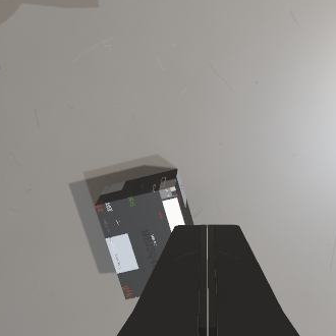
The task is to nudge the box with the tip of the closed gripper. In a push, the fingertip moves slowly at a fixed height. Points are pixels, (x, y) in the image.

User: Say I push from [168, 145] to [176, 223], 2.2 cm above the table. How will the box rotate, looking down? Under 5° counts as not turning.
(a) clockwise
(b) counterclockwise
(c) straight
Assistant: a
